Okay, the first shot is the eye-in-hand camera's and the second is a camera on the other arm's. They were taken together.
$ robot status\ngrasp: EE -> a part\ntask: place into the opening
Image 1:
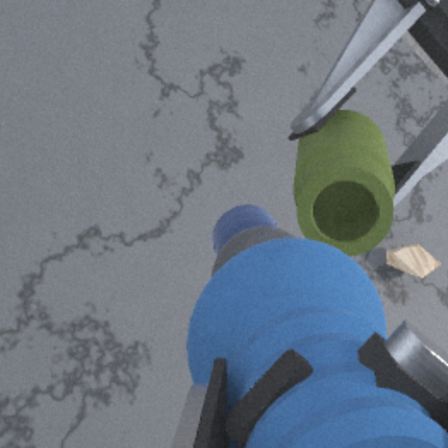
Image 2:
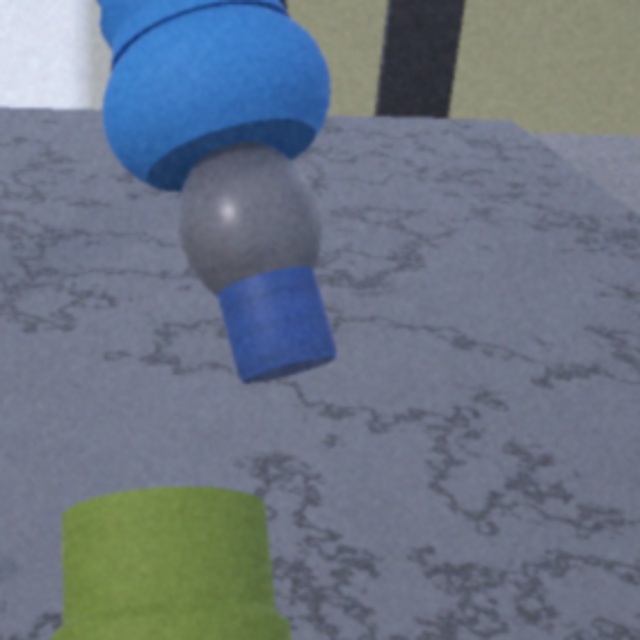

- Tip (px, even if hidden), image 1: (244, 233)
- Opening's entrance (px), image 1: (345, 212)
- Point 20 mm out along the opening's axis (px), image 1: (347, 248)
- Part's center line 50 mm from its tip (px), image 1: (297, 360)
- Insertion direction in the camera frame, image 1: [0.01, -0.24, 0.97]
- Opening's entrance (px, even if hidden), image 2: (163, 514)
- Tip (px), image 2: (289, 370)
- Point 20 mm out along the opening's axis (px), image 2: (154, 365)
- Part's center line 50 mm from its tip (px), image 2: (205, 64)
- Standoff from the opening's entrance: 23.8 mm
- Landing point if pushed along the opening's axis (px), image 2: (308, 530)
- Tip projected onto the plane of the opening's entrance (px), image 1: (253, 192)

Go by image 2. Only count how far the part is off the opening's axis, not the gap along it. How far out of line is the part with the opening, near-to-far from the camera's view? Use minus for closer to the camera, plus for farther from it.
+15.8 mm

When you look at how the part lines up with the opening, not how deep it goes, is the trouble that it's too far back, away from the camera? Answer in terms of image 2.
Yes

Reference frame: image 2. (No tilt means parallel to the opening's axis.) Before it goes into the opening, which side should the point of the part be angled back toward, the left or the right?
It should be angled back toward the left.

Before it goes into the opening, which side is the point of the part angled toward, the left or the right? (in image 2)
It's angled toward the right.

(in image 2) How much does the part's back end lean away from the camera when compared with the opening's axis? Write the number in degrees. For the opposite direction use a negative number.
-14

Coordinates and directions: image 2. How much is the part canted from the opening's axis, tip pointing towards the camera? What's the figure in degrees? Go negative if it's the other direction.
-14
